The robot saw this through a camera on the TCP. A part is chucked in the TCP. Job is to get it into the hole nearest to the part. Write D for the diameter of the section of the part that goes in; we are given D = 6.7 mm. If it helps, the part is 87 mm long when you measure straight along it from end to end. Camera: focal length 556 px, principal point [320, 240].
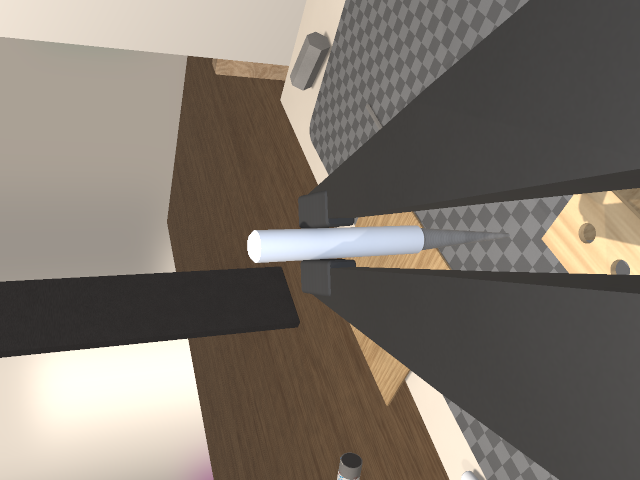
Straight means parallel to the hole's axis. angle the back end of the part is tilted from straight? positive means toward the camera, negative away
+3°
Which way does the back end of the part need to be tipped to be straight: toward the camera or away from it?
The back end needs to be tipped away from the camera.
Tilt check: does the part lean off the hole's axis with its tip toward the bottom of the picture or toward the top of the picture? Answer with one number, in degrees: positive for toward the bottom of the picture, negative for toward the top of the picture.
0
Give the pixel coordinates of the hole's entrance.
[587, 233]
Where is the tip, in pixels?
[508, 235]
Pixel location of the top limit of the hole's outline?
[586, 222]
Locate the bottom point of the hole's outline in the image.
[587, 243]
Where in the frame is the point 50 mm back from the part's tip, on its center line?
[377, 241]
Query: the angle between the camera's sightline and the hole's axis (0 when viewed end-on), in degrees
41°
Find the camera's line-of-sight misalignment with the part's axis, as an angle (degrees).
44°
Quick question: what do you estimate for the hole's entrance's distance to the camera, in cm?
21.4 cm
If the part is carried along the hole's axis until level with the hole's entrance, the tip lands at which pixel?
[585, 232]
